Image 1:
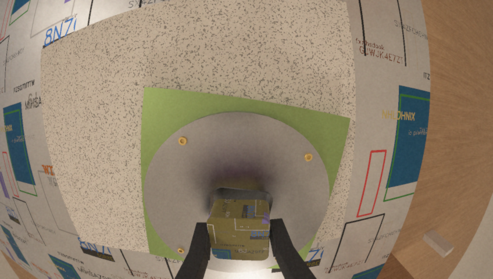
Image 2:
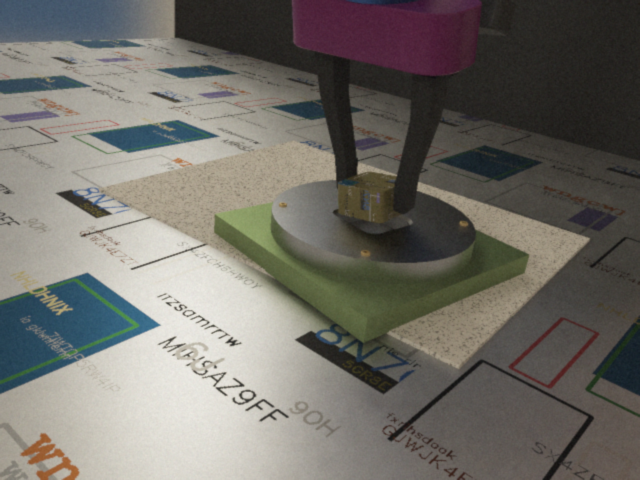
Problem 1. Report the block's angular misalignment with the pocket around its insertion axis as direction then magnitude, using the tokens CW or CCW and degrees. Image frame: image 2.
CCW 10
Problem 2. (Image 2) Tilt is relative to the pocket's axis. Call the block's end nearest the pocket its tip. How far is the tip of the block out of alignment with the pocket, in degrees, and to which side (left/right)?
7 degrees, right
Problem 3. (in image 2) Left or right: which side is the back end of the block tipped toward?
Left
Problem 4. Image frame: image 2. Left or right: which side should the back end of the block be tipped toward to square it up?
Right
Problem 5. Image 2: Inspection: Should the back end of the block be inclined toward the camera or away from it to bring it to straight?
The back end should be inclined 3° toward the camera.
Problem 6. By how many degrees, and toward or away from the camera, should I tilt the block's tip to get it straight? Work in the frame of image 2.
3 degrees, away from the camera.
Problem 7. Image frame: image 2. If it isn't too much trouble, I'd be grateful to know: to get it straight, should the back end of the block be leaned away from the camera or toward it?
Toward
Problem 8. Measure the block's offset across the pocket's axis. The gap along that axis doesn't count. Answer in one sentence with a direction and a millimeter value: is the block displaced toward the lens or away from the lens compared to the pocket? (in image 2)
It is displaced 2.4 mm toward the lens.
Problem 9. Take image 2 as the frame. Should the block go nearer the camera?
No
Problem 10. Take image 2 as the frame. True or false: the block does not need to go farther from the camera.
False
